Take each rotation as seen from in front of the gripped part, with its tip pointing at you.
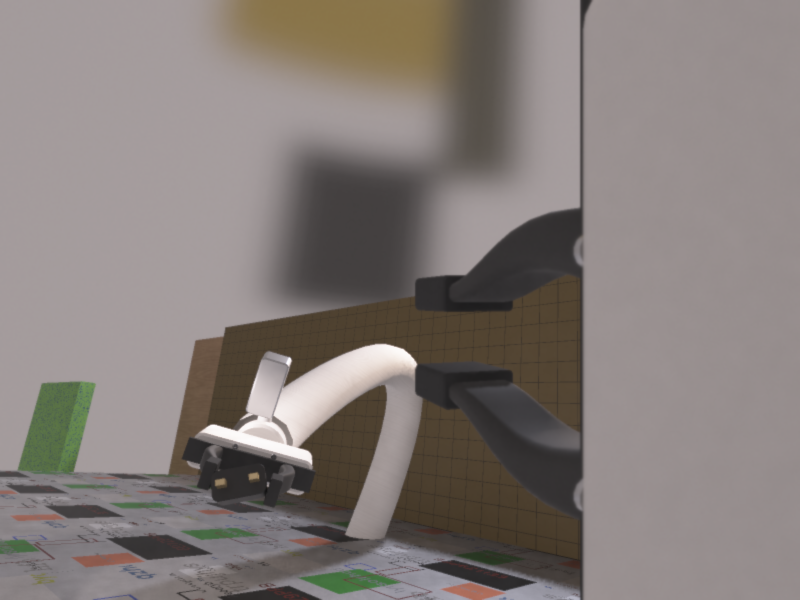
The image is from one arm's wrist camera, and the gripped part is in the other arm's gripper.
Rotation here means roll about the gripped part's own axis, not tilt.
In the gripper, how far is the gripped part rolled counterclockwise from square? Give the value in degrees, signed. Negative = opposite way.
24
